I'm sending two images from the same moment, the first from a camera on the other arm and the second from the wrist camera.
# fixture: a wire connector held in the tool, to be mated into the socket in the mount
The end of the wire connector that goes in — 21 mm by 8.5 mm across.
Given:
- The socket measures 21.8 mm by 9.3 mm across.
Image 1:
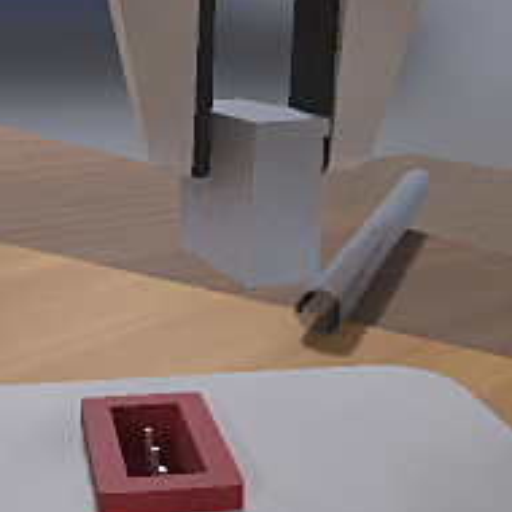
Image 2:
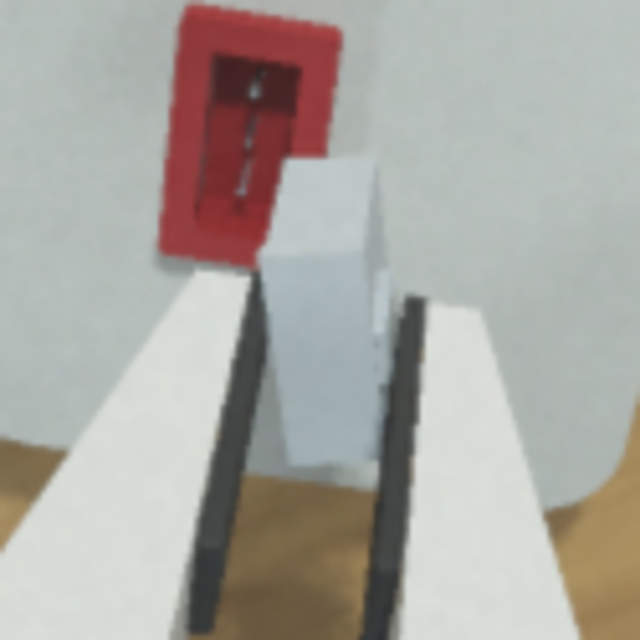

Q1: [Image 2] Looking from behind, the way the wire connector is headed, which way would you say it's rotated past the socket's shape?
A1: Counterclockwise.

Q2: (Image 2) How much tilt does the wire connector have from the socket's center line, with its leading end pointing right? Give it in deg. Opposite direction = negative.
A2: 0

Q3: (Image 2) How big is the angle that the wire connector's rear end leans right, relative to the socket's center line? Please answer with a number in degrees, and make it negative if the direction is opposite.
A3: 0

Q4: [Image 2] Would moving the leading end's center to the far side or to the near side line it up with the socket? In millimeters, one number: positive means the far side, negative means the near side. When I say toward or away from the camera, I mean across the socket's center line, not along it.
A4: +3.1

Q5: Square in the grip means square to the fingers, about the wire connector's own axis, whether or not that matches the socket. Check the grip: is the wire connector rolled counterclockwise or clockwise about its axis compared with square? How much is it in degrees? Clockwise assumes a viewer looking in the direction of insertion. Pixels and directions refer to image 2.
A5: 13° counterclockwise
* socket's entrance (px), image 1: (154, 437)
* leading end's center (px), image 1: (245, 264)
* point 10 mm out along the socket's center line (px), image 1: (154, 361)
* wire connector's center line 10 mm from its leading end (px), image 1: (246, 184)
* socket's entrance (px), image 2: (246, 150)
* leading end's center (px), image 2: (342, 251)
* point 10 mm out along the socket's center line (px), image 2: (234, 197)
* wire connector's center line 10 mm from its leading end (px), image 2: (334, 307)
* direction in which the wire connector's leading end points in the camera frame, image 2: [-0.04, -0.51, 0.86]
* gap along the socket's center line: 21.0 mm
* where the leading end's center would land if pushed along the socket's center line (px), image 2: (359, 148)
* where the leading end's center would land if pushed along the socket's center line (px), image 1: (242, 424)
